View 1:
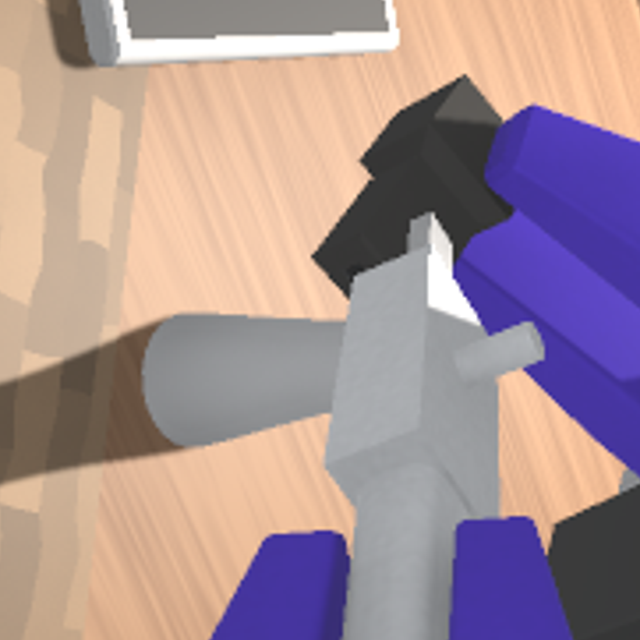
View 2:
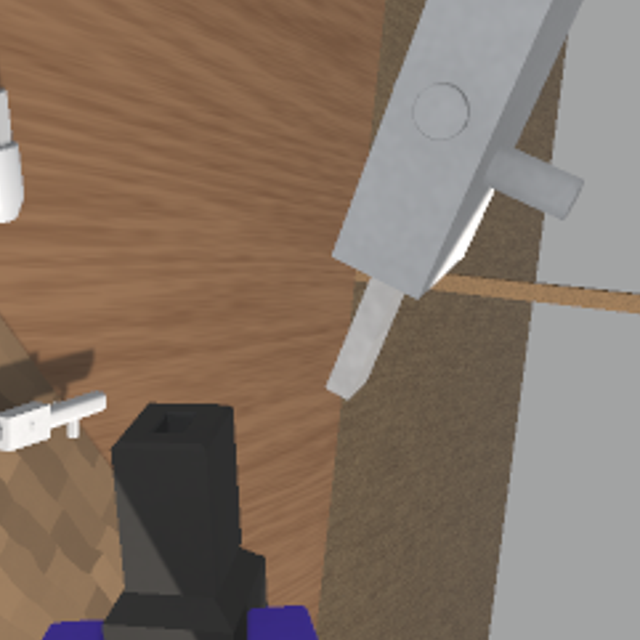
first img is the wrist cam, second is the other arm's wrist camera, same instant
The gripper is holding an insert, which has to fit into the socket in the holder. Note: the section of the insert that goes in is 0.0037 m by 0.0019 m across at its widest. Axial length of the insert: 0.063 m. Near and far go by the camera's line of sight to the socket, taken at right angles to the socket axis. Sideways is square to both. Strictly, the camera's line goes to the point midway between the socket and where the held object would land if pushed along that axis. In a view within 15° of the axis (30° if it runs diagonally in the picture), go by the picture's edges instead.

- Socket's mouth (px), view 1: [366, 284]
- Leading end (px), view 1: [431, 232]
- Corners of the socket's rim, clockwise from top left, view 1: [343, 271], [359, 264], [389, 297], [373, 304]
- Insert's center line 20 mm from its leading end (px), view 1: [421, 391]
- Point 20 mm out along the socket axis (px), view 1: [250, 448]
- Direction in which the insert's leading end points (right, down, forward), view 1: [0.00, -0.55, 0.83]
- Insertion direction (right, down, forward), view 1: [0.38, -0.62, 0.68]
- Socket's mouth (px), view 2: [173, 422]
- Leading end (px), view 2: [345, 385]
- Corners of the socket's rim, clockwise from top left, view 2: [167, 412], [194, 413], [181, 432], [152, 431]
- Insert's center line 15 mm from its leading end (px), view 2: [422, 203]
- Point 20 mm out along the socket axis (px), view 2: [151, 149]
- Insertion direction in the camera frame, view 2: [0.06, 0.95, 0.31]
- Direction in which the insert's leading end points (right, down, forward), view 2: [-0.29, 0.81, 0.51]
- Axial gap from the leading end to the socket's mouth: 2.2 mm
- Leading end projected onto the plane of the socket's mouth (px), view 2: [346, 413]
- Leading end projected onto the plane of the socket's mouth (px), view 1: [443, 216]

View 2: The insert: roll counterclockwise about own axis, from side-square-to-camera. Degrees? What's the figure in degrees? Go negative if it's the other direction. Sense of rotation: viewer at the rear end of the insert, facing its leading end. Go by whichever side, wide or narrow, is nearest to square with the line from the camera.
-11.2

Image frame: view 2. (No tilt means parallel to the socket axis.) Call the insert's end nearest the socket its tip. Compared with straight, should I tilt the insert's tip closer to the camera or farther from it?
Closer to the camera.

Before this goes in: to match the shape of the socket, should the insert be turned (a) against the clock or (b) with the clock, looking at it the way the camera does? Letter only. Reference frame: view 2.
a

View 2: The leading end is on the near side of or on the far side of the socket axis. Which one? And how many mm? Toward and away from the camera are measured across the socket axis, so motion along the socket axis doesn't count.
Near side, 0.1 mm
